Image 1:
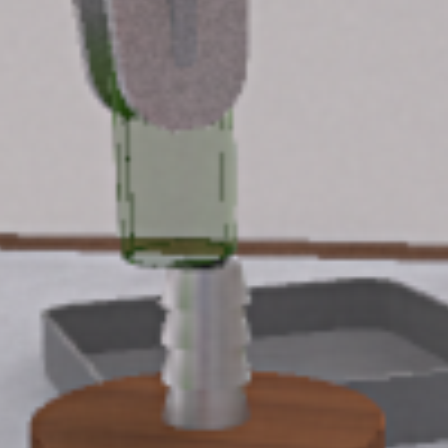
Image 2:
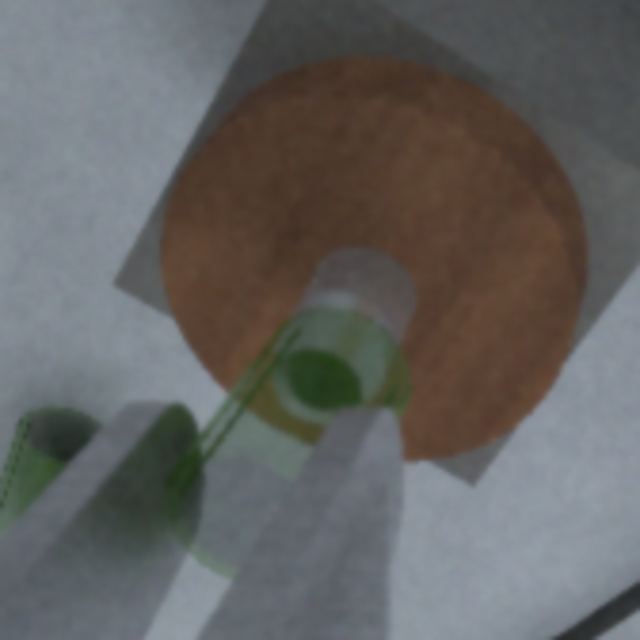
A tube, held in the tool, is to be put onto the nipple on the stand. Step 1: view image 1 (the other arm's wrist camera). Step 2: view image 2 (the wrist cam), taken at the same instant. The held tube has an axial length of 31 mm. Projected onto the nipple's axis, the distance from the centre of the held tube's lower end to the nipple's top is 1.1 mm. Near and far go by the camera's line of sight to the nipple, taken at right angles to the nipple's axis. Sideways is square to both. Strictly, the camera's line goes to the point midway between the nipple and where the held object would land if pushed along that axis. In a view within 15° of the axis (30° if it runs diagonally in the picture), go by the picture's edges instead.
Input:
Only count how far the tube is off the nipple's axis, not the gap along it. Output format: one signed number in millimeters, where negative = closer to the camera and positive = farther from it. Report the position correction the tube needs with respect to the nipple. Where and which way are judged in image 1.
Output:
-2.4

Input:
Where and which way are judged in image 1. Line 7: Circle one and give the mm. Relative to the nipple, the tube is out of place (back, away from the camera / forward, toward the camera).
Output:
Back, away from the camera, 2.4 mm

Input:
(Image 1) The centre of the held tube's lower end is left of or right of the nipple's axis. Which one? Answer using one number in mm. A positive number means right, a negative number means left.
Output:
-3.7

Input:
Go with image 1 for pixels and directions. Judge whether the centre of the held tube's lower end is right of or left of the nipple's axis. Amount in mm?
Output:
3.7 mm left
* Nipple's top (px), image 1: x=204, y=263
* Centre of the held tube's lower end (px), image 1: x=178, y=253
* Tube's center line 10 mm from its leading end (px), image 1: x=175, y=185
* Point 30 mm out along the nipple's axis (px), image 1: x=201, y=47
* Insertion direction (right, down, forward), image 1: [0.05, 0.94, 0.34]
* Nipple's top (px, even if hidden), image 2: x=317, y=386
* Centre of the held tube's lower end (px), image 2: x=340, y=371
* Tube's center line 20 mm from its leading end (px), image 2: x=283, y=461
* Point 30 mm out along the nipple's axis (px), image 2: x=242, y=538
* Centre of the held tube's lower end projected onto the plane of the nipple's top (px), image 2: x=342, y=366
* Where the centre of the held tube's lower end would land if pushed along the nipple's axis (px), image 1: x=179, y=261
